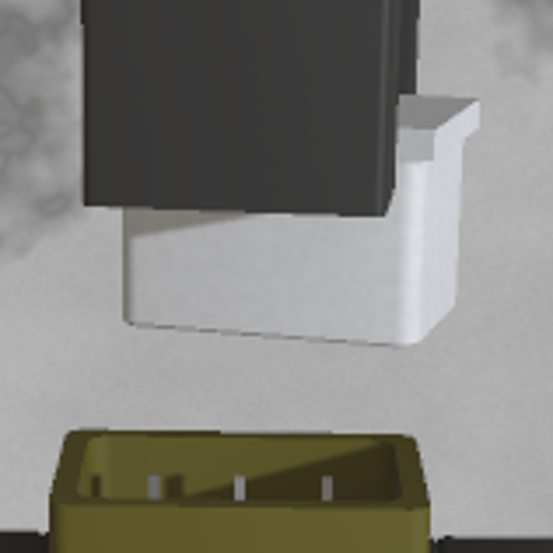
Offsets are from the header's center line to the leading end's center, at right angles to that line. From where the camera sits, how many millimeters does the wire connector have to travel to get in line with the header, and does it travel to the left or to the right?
3 mm, to the left
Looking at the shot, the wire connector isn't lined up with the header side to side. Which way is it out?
Right
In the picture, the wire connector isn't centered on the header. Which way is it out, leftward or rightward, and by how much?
Rightward, 3 mm
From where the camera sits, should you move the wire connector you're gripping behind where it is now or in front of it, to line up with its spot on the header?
In front
